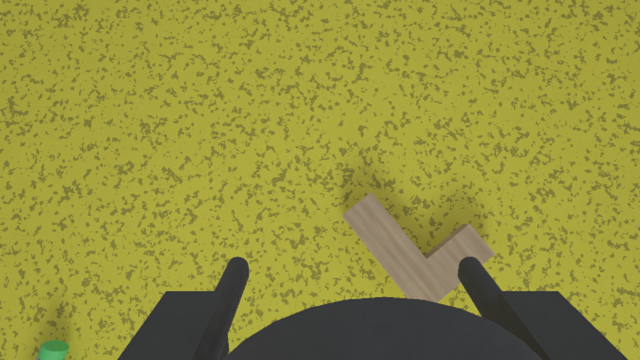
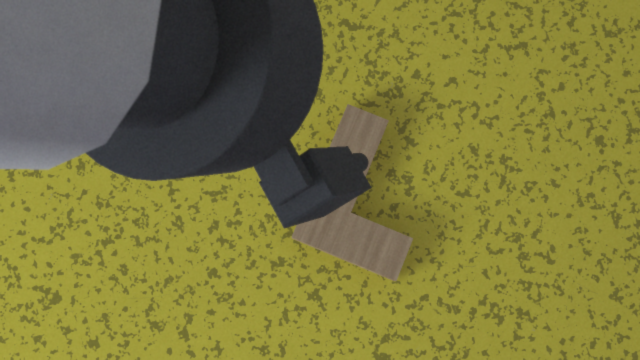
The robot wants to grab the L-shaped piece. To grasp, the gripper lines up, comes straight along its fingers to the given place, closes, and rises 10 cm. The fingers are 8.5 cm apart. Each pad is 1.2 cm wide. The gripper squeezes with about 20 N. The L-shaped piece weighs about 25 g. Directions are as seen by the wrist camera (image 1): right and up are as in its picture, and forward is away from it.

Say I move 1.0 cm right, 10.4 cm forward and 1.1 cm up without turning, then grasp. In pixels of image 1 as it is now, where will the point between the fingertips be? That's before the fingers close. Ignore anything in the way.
(354, 216)

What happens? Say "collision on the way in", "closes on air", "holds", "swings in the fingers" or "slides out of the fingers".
slides out of the fingers
